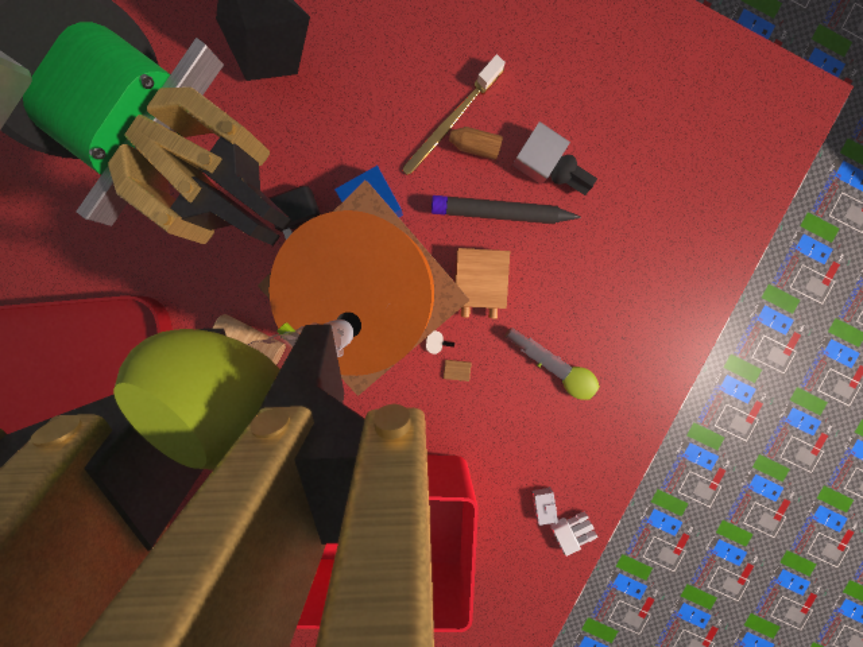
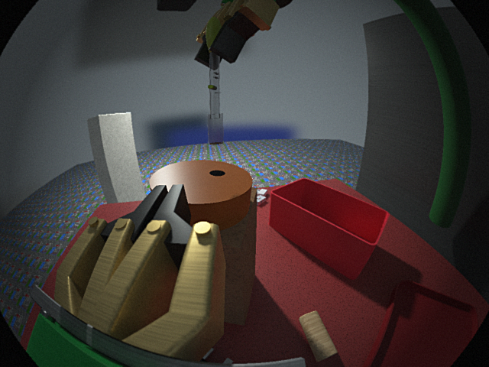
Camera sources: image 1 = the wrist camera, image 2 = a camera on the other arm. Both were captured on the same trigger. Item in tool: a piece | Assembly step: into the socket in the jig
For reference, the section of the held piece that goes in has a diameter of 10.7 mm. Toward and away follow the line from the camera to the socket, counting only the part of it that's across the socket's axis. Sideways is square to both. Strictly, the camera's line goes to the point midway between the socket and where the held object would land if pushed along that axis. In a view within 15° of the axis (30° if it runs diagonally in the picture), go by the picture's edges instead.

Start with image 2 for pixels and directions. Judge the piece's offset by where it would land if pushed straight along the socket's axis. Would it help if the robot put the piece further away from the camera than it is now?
No

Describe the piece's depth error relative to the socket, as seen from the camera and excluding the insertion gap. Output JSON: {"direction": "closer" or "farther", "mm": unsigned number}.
{"direction": "farther", "mm": 2.6}

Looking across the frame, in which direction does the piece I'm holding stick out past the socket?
To the left.

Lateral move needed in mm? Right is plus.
1.7 mm

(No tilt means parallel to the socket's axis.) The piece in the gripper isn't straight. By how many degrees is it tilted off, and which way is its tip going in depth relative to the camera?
3°, tip toward the camera

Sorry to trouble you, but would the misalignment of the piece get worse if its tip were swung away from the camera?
No

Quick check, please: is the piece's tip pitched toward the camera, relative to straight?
Yes

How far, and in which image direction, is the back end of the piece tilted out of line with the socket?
5° to the left
